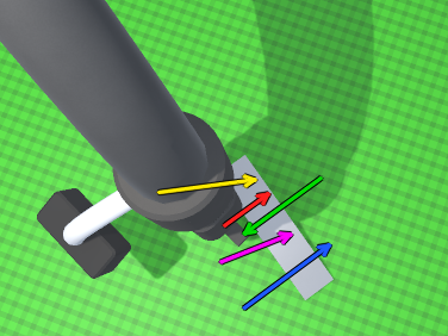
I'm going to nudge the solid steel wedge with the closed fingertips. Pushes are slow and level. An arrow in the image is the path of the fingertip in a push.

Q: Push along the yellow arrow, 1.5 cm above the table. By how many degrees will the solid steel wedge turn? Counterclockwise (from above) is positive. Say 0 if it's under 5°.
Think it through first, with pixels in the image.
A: The push goes from [158, 192] to [254, 179].
In the image, it goes mostly right.
The center of mass is at [263, 212].
The push's line passes above the center of mass.
Pushing right, above the center of mass, turns it clockwise.
Answer: -28
